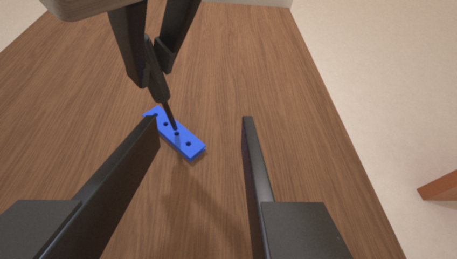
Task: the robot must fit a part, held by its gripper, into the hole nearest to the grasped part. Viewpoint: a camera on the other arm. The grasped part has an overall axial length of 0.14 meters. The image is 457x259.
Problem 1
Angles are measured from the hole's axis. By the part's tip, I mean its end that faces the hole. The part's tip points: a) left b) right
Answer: b
